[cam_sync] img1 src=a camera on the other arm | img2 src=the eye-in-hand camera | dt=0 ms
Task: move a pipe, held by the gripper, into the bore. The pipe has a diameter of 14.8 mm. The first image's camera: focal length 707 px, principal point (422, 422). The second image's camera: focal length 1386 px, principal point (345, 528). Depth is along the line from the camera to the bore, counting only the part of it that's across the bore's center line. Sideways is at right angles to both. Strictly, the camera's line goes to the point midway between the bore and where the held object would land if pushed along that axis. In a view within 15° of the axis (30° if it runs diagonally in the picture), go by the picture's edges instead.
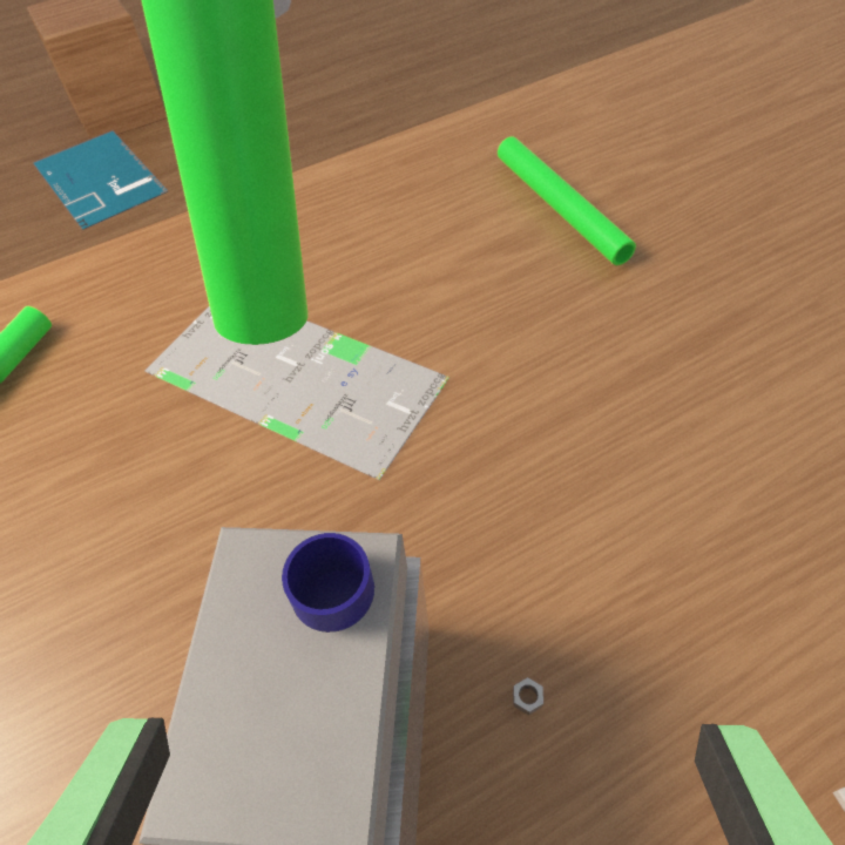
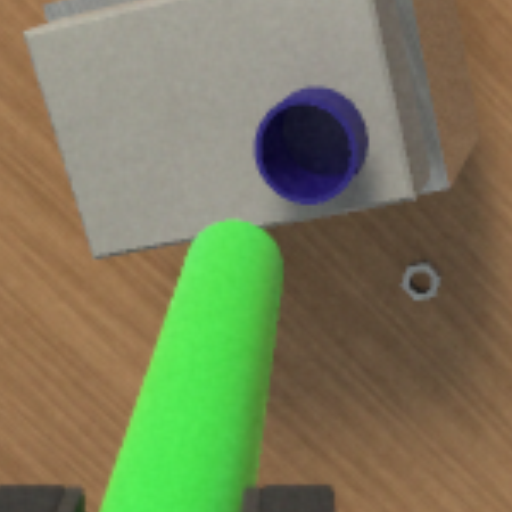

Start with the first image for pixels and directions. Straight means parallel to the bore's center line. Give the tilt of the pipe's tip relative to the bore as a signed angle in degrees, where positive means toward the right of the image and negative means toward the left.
-8°
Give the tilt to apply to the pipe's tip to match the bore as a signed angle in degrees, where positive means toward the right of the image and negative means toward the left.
+8°
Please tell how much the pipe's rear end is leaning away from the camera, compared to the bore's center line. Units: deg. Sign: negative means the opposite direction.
9
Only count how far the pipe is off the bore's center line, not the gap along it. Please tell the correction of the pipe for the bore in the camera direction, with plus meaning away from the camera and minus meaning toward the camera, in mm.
-6.0 mm
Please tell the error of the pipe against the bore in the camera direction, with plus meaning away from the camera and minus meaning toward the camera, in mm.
+6.0 mm
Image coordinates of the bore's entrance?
(325, 572)
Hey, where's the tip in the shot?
(261, 316)
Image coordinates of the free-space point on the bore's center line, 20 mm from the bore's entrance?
(311, 534)
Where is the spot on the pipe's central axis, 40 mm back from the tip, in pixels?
(215, 38)
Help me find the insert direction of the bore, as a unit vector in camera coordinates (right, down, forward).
[0.05, 0.59, 0.81]
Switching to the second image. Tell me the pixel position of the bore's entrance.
(305, 151)
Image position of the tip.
(234, 268)
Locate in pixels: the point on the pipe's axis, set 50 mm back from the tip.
(205, 395)
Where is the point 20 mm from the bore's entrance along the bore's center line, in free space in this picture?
(281, 174)
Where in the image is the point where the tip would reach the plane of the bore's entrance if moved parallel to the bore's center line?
(342, 152)
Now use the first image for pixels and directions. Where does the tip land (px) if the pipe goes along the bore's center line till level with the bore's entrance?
(336, 544)
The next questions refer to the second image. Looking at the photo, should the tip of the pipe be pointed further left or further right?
It should be pointed further right.
